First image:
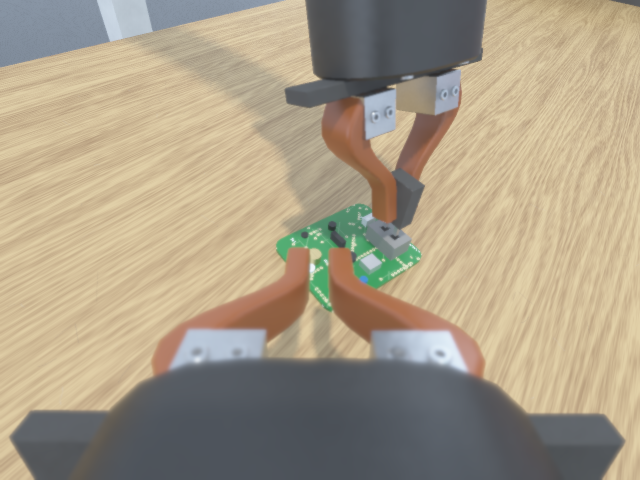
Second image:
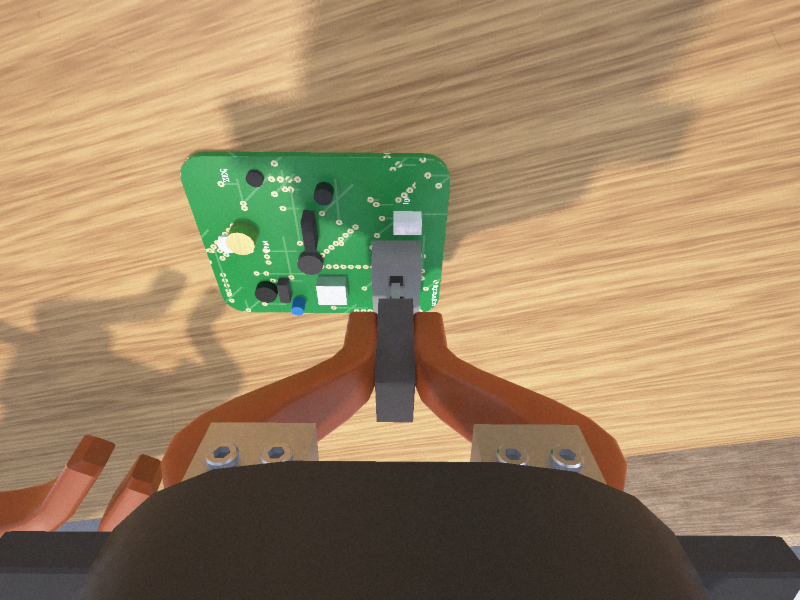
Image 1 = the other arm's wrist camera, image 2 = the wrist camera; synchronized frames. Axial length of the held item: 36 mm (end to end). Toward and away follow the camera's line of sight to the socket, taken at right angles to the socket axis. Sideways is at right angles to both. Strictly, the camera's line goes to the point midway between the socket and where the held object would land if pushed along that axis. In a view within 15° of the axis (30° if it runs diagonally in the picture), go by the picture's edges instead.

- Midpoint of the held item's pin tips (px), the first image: [390, 229]
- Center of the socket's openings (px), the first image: [389, 231]
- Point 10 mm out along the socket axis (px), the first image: [393, 219]
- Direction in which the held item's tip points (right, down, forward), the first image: [-0.08, 0.69, 0.72]
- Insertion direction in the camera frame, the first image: [-0.08, 0.68, 0.73]
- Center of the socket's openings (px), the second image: [396, 292]
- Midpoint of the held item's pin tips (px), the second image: [395, 296]
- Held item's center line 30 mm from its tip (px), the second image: [395, 383]
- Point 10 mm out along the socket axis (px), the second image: [396, 317]
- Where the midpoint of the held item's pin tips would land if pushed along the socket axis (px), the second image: [395, 292]
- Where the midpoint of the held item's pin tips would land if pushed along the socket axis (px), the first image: [389, 231]

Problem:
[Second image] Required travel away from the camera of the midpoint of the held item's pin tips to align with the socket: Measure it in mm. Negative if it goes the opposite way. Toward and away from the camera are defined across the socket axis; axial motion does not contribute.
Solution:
0

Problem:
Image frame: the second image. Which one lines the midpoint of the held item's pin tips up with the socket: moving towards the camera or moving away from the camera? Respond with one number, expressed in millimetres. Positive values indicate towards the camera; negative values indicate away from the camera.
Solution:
0
